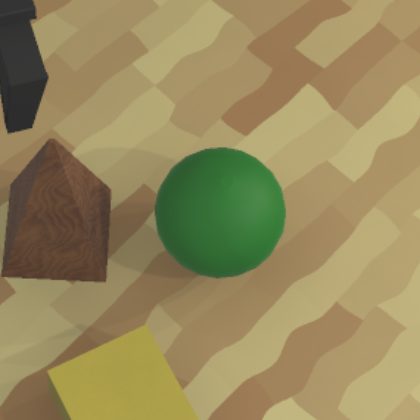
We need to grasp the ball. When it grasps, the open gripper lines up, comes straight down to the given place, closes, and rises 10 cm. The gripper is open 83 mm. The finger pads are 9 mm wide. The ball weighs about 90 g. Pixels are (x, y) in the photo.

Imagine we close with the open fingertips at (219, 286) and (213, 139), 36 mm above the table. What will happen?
It's held firmly, and lifts cleanly.
